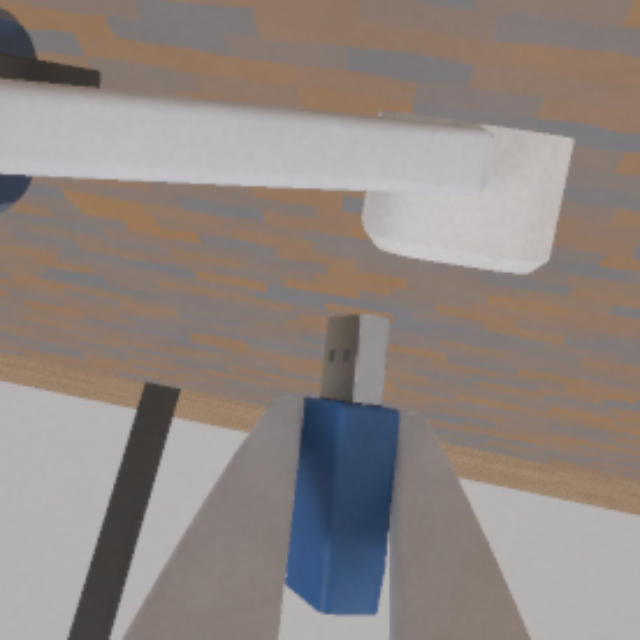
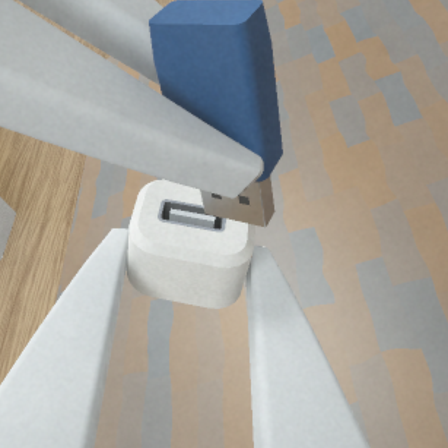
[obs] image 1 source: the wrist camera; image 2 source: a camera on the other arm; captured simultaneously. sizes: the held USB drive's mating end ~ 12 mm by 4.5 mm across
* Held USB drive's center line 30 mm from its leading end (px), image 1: (335, 535)
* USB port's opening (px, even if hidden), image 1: (443, 250)
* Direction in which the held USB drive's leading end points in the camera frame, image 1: [0.11, -0.99, 0.11]
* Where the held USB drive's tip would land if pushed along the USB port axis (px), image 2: (228, 255)

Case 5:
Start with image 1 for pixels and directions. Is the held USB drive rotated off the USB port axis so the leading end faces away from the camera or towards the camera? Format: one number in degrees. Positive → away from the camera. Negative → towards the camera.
17

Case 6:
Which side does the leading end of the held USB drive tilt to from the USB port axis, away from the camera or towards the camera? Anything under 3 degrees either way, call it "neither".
Away

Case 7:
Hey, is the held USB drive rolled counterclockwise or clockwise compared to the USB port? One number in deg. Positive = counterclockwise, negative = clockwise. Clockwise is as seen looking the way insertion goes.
-20

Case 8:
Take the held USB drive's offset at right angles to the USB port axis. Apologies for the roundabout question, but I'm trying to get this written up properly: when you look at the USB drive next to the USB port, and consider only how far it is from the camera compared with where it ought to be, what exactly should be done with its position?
Move it closer to the camera

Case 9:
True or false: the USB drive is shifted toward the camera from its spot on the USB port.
False
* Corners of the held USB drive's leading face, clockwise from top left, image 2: (215, 199), (275, 211), (266, 228), (204, 214)
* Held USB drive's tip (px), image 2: (239, 213)
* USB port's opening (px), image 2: (192, 215)

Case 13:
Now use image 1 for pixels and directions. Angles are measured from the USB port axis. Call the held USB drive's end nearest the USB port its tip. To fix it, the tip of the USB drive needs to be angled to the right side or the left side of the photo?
It needs to be angled to the right side.
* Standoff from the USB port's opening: 12.1 mm
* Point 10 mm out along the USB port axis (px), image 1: (429, 326)
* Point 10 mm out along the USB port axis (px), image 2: (198, 180)

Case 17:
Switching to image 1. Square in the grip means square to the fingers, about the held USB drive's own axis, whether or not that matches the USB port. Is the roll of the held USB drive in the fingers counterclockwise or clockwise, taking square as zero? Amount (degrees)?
Clockwise, 20 degrees
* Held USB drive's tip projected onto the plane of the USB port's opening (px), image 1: (372, 231)
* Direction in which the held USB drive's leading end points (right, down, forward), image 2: [0.22, 0.79, 0.57]
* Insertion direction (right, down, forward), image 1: [0.15, -0.97, -0.19]
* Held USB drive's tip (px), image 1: (358, 316)
